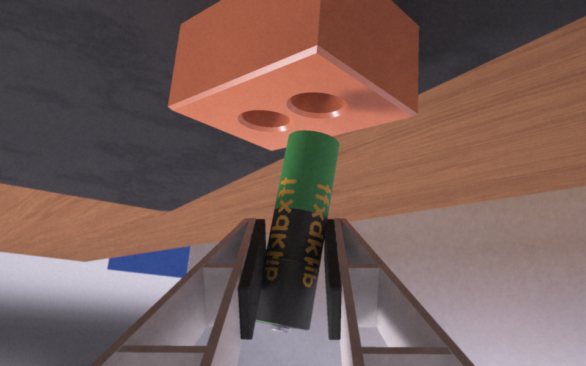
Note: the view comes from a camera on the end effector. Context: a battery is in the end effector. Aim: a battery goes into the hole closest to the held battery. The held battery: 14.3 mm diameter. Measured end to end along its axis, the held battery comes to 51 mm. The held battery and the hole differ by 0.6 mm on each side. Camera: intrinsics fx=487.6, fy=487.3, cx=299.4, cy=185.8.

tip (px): (314, 140)
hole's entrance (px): (317, 106)
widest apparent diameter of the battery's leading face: 52 px
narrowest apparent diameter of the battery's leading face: 19 px
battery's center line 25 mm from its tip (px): (298, 228)
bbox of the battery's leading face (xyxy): [288, 129, 339, 149]
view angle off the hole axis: 65.6°
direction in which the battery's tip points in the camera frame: [0.17, -0.95, 0.26]
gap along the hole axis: 11.8 mm
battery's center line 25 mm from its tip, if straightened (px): (307, 229)
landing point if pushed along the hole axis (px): (317, 100)

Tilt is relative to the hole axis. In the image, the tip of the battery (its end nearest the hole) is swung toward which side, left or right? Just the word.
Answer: right

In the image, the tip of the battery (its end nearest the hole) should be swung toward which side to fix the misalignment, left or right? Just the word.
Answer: left

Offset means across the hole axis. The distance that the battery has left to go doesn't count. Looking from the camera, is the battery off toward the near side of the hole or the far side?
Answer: Near side

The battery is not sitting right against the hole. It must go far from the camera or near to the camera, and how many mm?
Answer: Far from the camera, by 3.7 mm.
